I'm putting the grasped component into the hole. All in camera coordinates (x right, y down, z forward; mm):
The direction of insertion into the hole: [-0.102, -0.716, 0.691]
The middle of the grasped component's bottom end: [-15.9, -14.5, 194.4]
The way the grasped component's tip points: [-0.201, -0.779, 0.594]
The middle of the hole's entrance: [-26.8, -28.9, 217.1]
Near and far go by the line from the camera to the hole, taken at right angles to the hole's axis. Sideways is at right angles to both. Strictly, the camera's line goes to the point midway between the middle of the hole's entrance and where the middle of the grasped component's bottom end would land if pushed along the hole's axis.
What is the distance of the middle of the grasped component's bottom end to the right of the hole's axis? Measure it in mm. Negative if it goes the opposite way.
+7.9
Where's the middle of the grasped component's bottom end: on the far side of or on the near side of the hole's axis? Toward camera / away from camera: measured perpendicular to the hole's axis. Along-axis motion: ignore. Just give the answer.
Near side
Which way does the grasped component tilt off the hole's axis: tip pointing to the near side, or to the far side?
Near side
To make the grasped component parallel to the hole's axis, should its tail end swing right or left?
Left
